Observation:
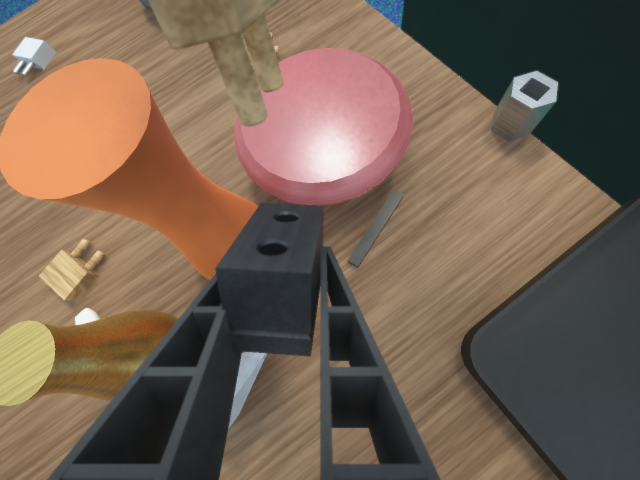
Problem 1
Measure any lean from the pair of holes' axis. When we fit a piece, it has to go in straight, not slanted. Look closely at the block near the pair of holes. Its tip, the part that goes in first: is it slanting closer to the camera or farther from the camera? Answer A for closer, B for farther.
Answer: B
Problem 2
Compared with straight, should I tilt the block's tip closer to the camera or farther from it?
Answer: Closer to the camera.
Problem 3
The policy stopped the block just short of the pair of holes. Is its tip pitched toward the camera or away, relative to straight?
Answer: Its tip is pitched away from the camera.
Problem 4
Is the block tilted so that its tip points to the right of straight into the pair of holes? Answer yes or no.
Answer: yes
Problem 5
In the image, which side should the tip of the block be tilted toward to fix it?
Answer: Left
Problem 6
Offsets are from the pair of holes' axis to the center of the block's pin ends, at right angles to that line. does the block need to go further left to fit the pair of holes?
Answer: no
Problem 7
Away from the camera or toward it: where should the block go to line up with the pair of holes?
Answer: Toward it
